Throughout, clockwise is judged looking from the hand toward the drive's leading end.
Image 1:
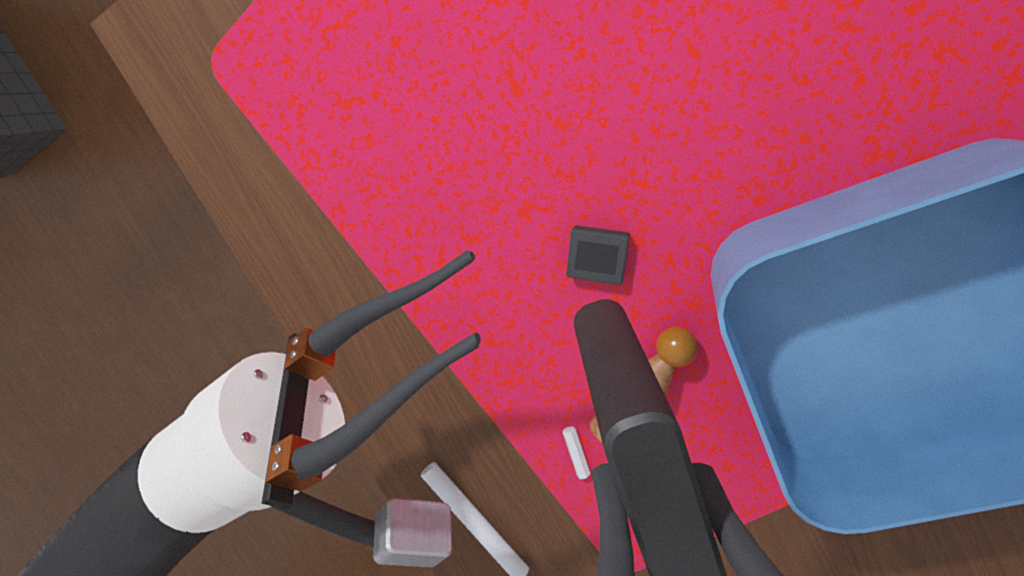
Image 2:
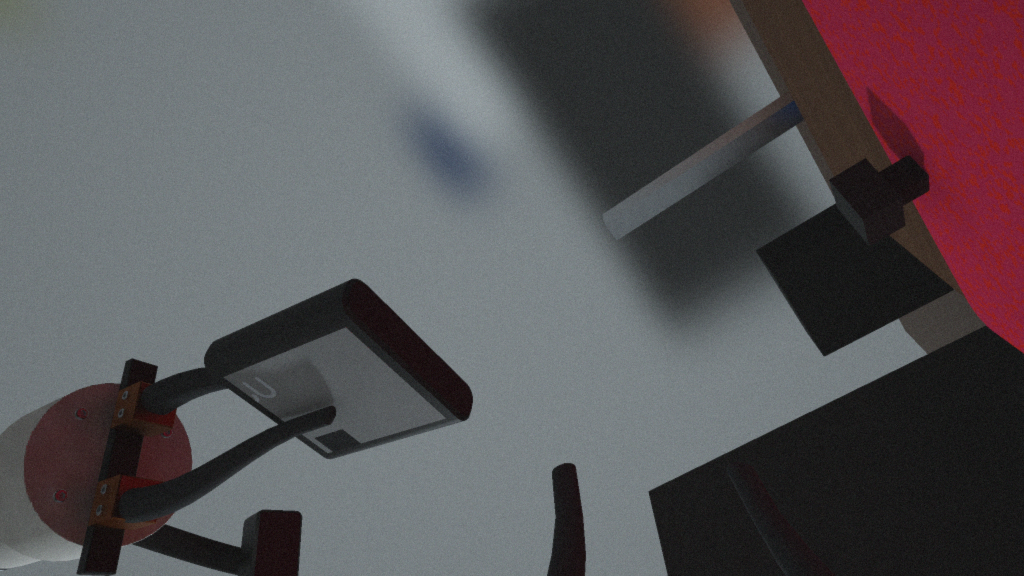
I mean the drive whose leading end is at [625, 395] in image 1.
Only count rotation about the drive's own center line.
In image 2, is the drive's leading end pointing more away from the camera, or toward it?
Toward
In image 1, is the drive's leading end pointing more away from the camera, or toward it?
Away
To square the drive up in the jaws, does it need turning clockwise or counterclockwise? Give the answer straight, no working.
Clockwise
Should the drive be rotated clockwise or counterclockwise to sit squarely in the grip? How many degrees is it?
Clockwise, 19.3°
